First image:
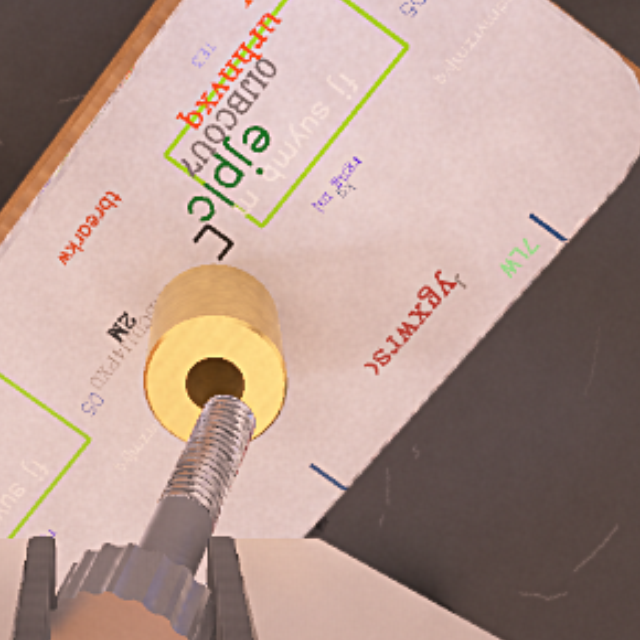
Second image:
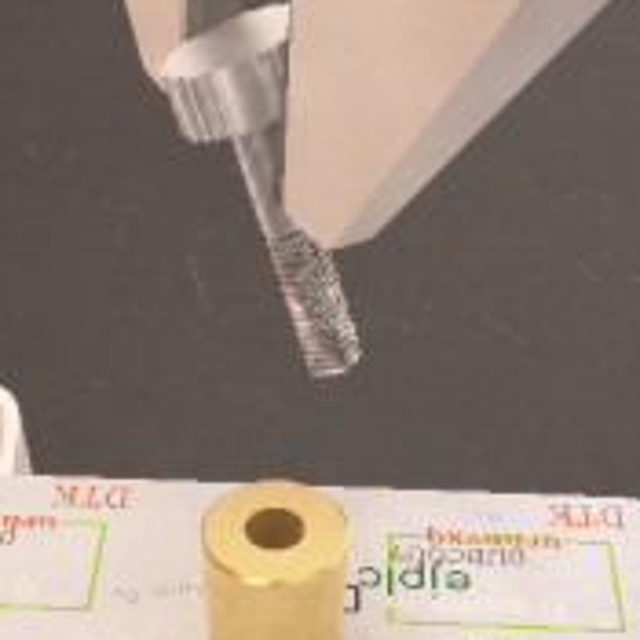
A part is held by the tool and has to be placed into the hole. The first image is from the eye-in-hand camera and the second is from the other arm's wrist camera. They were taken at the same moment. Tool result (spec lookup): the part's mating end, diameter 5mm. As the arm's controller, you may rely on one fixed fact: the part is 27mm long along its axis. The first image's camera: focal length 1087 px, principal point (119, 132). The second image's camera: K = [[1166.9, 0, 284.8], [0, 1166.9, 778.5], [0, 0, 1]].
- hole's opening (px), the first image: (215, 384)
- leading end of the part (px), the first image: (229, 416)
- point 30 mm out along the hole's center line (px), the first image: (214, 548)
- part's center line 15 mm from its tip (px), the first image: (177, 534)
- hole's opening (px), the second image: (274, 528)
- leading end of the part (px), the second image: (334, 361)
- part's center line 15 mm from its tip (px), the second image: (283, 199)
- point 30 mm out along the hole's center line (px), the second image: (274, 257)
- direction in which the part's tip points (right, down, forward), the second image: [0.31, 0.64, 0.71]
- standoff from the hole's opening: 19 mm
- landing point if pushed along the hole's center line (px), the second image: (327, 514)
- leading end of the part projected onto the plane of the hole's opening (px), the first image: (227, 334)
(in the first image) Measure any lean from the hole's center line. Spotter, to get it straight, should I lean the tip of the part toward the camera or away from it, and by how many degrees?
Away from the camera, 11°
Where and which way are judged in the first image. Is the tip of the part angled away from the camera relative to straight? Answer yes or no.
no
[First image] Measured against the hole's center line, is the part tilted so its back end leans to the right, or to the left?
left
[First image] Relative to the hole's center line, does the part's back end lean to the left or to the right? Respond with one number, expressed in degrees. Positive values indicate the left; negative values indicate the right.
16
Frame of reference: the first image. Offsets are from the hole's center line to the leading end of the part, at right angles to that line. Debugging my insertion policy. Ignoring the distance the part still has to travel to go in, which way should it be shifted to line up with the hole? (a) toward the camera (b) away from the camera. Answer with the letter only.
b
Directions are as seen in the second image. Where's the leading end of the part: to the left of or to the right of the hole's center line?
right
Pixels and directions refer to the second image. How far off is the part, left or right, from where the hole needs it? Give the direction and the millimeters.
5 mm right
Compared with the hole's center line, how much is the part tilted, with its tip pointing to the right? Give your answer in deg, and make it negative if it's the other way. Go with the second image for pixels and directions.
19
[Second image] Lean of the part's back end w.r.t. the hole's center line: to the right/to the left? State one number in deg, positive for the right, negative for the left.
-19
